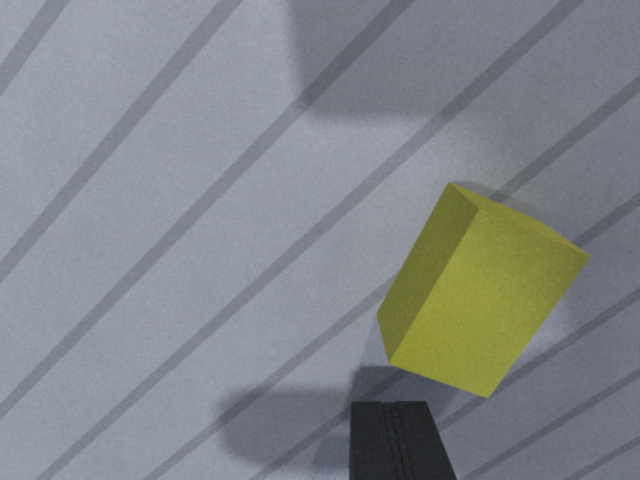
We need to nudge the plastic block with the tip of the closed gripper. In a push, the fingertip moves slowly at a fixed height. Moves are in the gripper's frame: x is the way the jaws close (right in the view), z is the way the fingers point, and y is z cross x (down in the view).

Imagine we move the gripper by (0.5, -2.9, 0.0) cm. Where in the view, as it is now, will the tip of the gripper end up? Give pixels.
(413, 347)

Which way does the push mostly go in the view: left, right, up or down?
up

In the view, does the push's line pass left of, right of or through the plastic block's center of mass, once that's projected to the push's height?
Left of it

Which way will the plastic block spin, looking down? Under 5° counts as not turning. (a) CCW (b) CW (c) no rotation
b

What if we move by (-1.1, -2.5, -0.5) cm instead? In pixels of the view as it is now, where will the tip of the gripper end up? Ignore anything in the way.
(348, 372)
